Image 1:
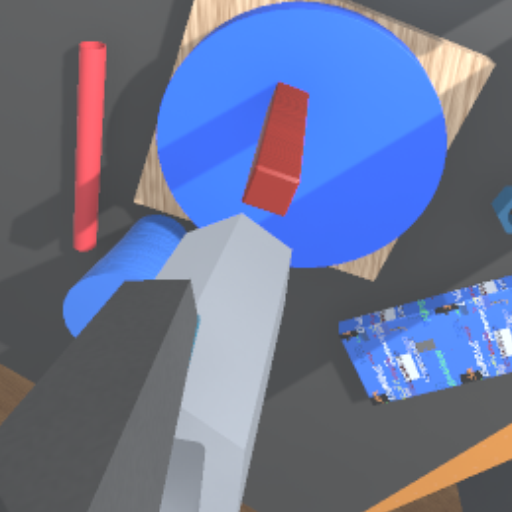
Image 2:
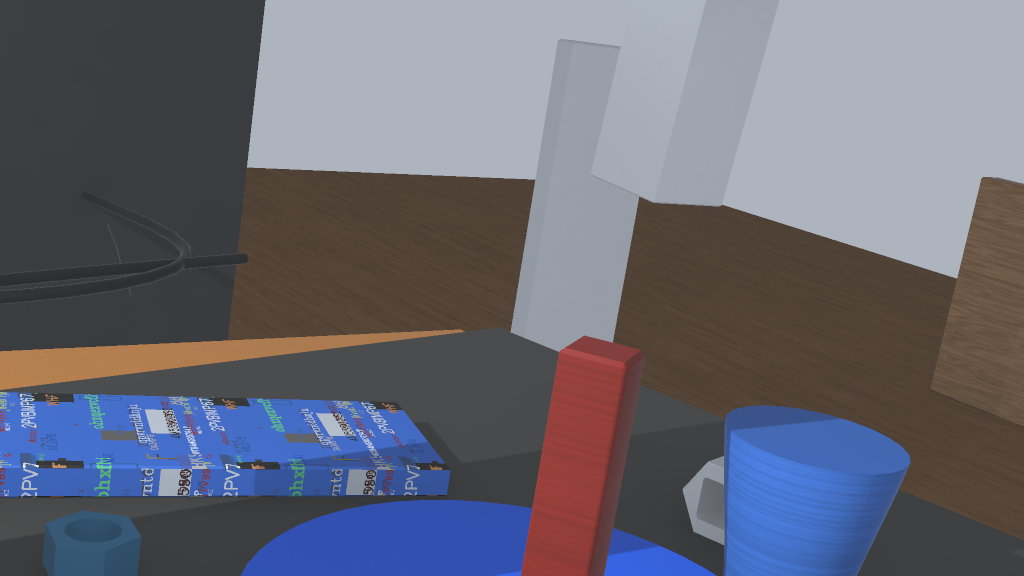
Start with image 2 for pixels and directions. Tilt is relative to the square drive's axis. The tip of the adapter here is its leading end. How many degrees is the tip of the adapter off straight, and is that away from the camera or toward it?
10°, away from the camera

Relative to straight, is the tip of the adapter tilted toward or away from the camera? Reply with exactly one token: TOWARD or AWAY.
AWAY

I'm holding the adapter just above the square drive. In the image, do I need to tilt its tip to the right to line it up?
Yes

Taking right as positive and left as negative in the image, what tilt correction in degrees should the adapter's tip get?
4°

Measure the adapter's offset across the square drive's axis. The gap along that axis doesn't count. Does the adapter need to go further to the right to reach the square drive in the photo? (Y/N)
N
